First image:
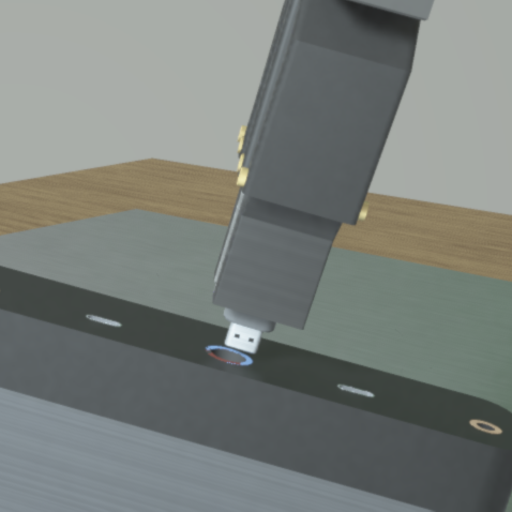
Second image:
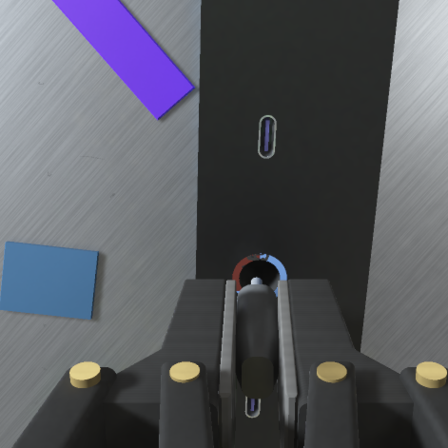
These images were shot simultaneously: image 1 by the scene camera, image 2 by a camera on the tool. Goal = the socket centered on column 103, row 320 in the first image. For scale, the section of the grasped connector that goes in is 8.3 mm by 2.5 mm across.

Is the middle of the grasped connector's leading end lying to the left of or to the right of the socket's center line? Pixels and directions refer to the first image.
Right
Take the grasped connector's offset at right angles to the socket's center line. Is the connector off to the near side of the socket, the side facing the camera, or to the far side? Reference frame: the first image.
near
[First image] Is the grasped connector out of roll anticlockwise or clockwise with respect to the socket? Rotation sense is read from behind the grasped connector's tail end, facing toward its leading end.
Anticlockwise
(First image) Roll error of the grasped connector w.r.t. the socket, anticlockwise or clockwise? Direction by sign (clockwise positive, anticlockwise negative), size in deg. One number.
-3
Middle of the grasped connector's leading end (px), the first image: (240, 348)
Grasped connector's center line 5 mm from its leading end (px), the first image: (246, 330)
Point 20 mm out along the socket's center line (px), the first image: (122, 247)
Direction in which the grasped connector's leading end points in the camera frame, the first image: [-0.25, 0.93, 0.27]
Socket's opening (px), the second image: (267, 137)
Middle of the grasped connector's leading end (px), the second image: (256, 293)
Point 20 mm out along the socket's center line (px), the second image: (272, 167)
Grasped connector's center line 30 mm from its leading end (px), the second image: (257, 377)
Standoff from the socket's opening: 2.8 mm
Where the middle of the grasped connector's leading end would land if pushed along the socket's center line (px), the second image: (256, 287)
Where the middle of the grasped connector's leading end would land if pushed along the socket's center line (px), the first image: (237, 358)
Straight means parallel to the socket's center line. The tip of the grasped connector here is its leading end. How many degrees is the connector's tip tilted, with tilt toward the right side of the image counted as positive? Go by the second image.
2°
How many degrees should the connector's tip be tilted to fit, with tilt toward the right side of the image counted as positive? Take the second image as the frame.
-2°
